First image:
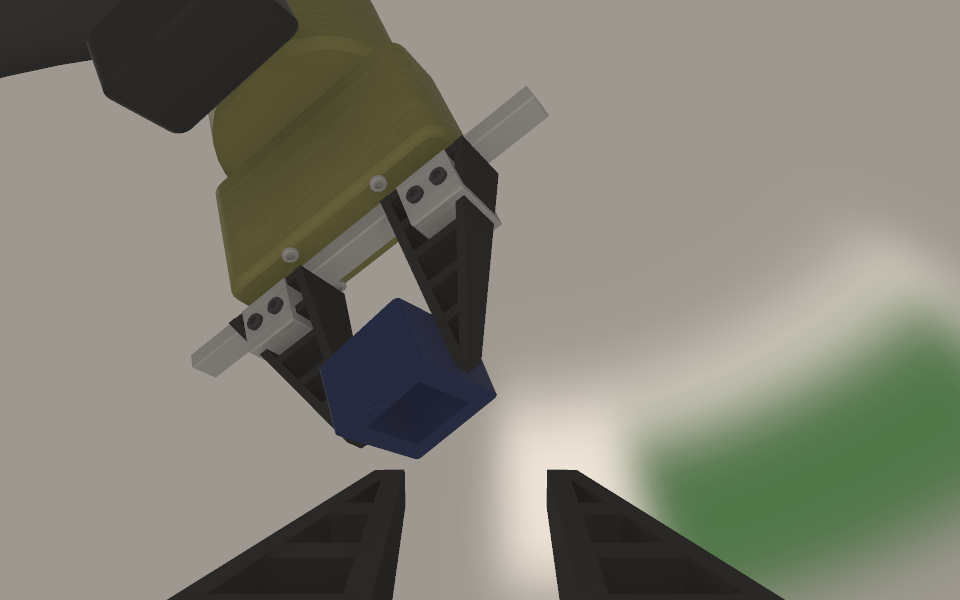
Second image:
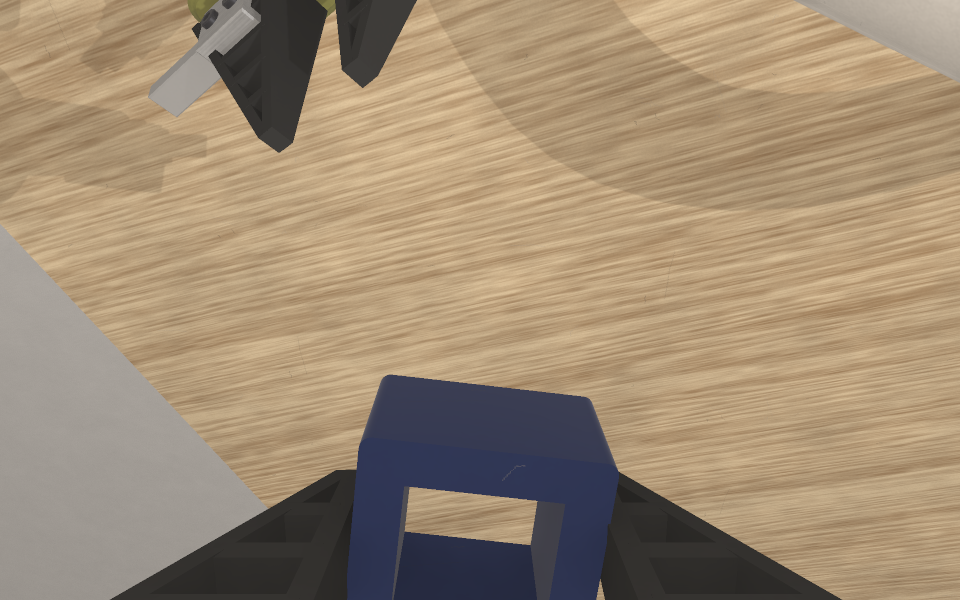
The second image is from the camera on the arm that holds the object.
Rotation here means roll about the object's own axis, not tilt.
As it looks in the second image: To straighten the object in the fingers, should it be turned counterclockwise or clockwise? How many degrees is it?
7° counterclockwise
